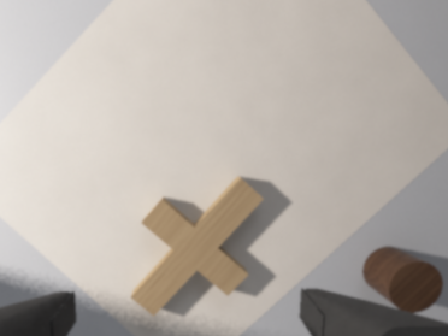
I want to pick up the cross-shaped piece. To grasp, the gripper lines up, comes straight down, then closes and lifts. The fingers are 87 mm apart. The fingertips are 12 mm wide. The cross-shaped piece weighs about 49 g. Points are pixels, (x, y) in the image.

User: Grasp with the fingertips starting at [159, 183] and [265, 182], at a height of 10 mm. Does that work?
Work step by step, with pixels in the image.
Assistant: Way in: clear.
The fingers overlap it by 5 mm from their tips.
They meet a corner or a slope.
That's too steep for friction to hold.
Answer: No.
